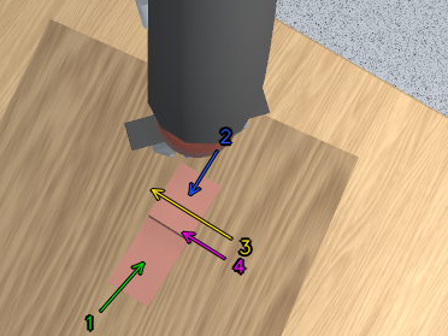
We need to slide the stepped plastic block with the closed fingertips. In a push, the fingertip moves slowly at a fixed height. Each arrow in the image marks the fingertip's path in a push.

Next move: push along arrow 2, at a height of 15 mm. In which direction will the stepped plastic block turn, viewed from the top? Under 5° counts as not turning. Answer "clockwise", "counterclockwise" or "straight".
straight
